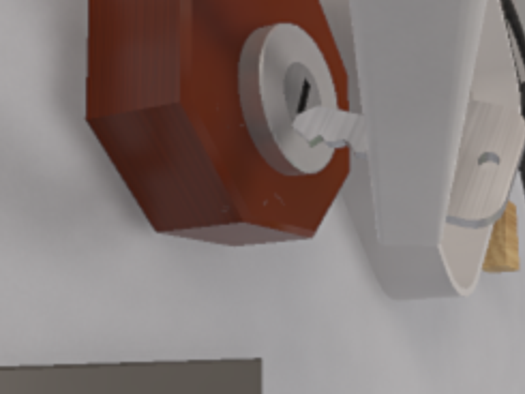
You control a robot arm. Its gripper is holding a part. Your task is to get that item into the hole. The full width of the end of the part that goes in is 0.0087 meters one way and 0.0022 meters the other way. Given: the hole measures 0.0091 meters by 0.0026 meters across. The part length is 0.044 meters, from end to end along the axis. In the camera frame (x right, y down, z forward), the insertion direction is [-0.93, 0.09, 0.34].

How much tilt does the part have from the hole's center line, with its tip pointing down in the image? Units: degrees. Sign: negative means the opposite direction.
-19.7
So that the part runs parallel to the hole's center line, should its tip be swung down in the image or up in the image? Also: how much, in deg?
down, 19.7°
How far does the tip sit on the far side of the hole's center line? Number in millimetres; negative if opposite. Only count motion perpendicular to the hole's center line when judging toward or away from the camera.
-7.9
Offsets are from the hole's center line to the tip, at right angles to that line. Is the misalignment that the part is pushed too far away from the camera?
No
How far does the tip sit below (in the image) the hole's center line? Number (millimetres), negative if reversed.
4.6
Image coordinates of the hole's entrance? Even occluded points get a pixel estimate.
(303, 98)
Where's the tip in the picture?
(296, 123)
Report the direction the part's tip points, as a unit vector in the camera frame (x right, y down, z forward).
[-0.95, -0.23, 0.23]
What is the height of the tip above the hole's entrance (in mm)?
1.6 mm
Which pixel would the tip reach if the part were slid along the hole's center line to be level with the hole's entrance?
(289, 125)
